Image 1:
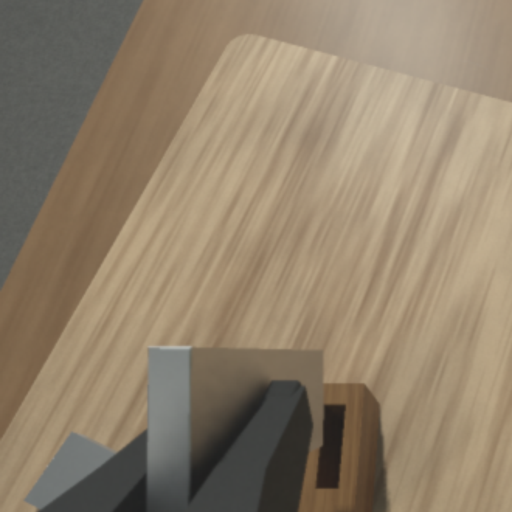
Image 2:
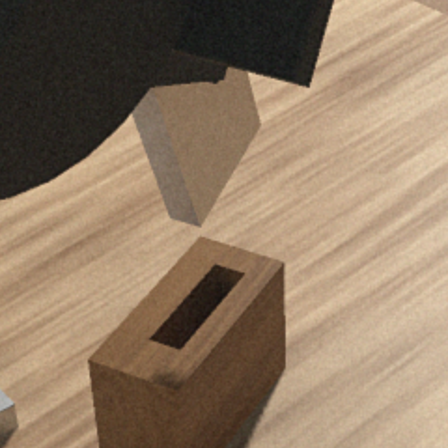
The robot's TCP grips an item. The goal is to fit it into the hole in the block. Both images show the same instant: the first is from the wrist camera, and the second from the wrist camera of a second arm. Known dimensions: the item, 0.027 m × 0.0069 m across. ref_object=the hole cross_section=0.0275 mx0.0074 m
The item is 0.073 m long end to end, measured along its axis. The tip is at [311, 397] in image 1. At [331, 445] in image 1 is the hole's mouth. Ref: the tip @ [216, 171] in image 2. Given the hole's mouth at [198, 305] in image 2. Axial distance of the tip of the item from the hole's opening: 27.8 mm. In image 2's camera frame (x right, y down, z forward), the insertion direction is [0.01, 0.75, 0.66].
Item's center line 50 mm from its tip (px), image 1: [233, 416]
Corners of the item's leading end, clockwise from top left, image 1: [299, 349], [324, 350], [323, 445], [298, 444]
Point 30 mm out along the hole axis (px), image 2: [191, 185]
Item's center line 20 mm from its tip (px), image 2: [195, 103]
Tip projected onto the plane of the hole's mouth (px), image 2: [221, 281]
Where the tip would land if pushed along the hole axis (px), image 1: [335, 417]
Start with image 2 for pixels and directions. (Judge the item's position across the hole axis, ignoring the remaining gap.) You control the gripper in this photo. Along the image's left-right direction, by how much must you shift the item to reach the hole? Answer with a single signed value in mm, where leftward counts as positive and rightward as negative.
+5.1 mm
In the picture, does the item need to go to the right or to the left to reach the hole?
It needs to go to the left.
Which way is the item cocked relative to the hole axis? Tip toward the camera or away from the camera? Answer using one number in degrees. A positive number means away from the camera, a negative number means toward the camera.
+15
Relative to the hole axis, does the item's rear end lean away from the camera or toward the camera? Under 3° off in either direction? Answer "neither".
Toward
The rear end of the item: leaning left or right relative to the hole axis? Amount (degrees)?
Left, 10°
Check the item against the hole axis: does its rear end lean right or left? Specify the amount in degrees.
Left, 10°
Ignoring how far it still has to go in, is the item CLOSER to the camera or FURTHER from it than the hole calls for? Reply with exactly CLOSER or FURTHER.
FURTHER
